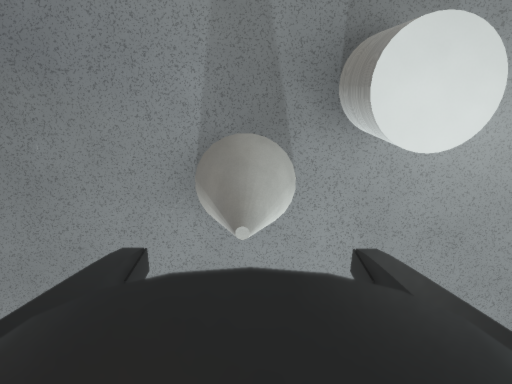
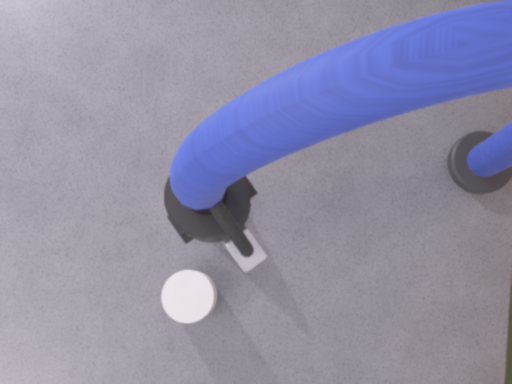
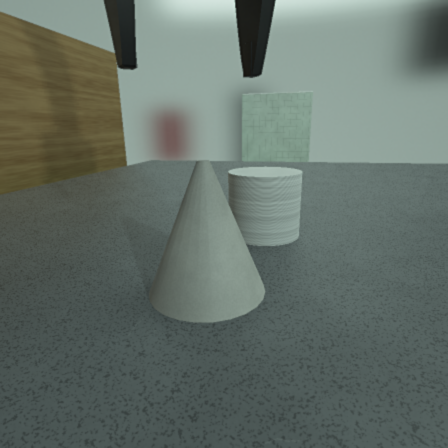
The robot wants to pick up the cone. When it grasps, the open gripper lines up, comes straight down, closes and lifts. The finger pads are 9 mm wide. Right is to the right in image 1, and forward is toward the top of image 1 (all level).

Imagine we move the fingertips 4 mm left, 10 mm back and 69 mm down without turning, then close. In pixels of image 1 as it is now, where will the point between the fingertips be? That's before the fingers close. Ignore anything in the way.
(243, 210)

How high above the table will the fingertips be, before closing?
60 mm

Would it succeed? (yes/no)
yes
